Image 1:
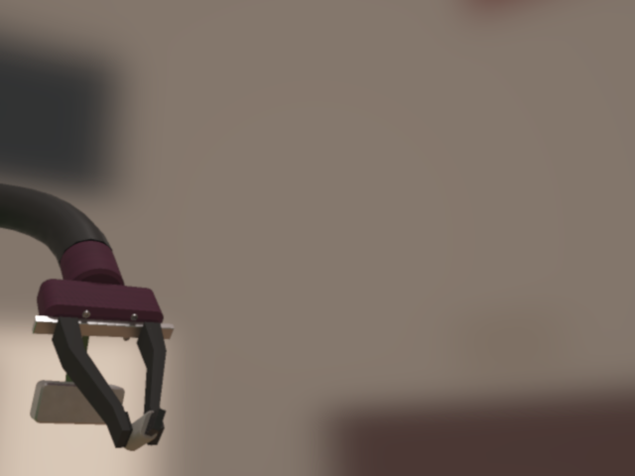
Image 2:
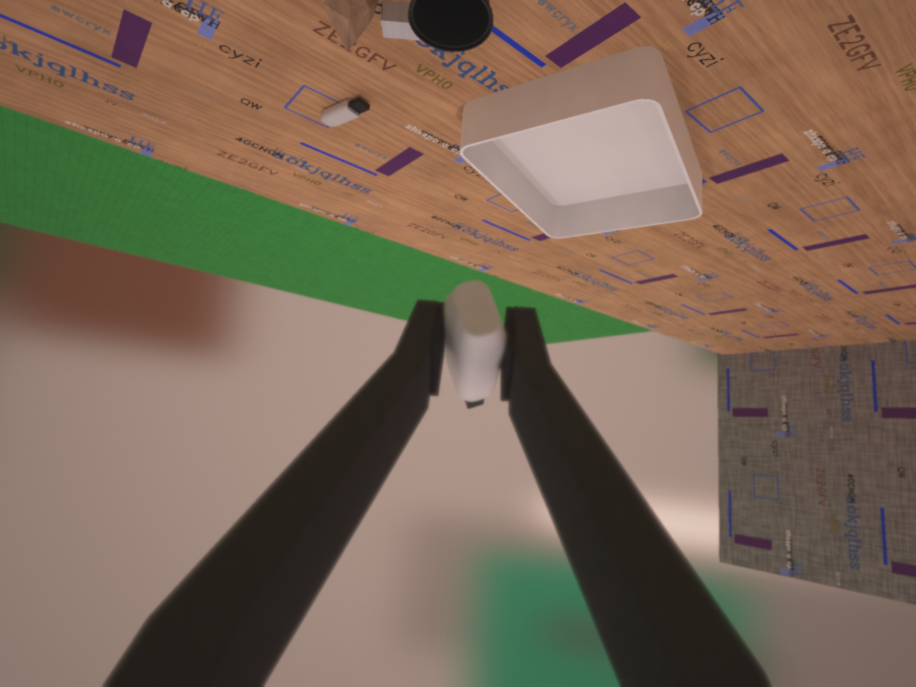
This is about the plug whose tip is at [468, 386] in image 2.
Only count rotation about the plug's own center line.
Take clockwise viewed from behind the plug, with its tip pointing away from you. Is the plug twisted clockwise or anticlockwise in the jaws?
Anticlockwise

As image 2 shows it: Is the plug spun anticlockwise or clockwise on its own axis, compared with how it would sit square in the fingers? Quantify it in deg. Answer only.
22 degrees anticlockwise

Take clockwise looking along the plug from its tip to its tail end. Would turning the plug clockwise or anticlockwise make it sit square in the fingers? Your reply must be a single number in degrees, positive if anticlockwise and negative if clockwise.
+22

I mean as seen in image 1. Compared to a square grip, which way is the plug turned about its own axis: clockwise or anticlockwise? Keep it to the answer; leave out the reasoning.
Clockwise
